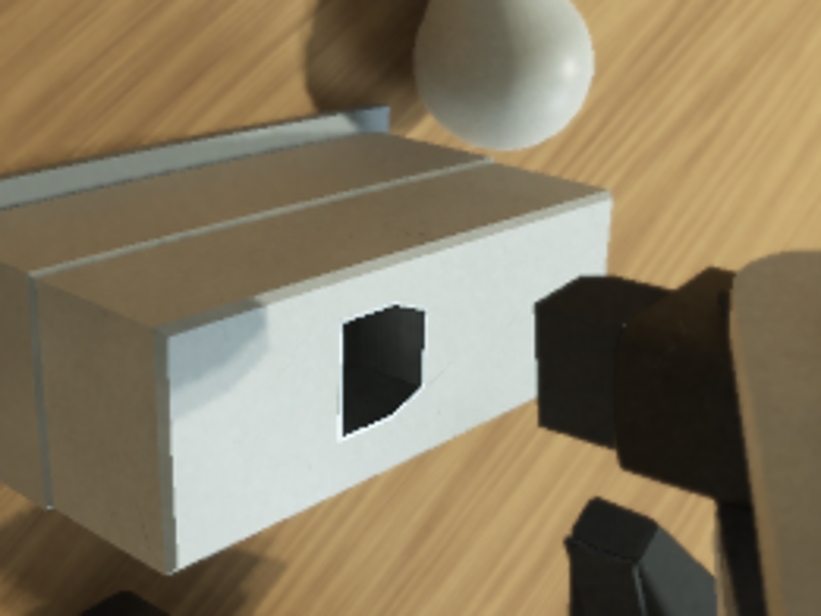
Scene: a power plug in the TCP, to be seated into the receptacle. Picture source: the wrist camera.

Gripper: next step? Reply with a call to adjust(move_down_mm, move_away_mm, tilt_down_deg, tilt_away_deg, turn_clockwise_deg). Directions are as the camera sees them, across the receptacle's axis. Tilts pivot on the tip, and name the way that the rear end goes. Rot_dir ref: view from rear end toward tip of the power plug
adjust(8.8, 5.3, 2, 1, 7)
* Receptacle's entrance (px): (383, 364)
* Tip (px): (573, 339)
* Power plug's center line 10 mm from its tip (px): (662, 364)
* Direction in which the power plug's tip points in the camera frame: [-0.82, -0.23, 0.53]
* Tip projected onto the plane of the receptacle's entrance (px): (381, 278)
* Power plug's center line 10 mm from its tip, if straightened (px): (662, 367)
